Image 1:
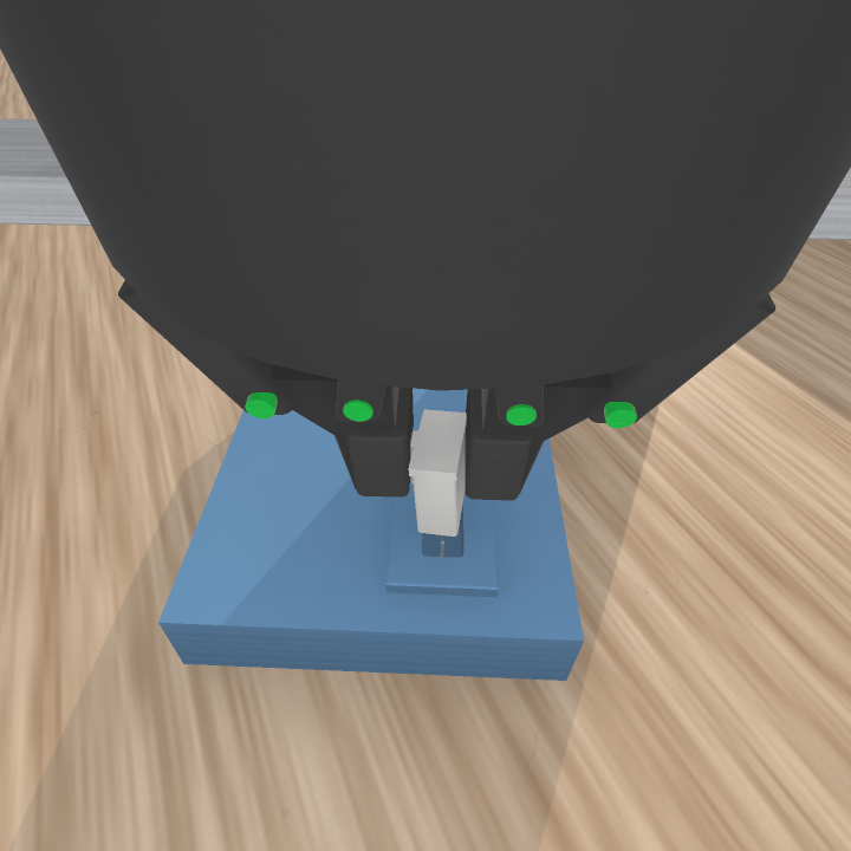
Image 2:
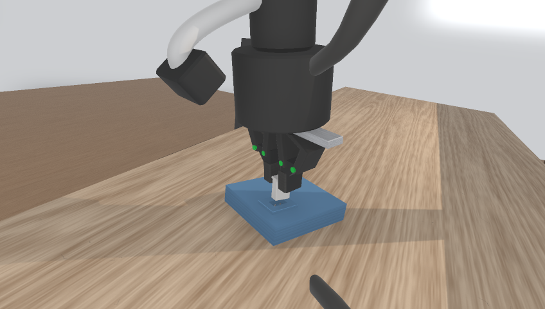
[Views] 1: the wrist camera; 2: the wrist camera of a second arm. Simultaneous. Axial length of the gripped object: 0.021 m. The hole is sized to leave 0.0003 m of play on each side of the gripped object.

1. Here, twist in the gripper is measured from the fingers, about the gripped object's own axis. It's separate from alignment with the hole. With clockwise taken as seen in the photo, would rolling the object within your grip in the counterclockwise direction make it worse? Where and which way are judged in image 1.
No
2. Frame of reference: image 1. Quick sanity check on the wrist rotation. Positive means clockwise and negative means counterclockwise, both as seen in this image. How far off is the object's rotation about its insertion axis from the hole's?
8°
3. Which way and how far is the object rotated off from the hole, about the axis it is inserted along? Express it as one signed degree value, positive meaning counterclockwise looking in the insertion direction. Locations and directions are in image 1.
-8°
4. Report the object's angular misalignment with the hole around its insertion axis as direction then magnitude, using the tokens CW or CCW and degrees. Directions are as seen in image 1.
CW 8
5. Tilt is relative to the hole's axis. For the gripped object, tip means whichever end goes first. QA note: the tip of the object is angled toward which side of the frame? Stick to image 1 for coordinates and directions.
Right
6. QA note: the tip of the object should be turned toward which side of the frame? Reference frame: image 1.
Left
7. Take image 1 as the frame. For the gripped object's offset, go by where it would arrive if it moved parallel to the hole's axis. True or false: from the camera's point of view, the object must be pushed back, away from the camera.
False
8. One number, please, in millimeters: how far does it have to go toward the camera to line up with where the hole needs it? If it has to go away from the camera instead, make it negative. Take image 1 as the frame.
+2.3 mm
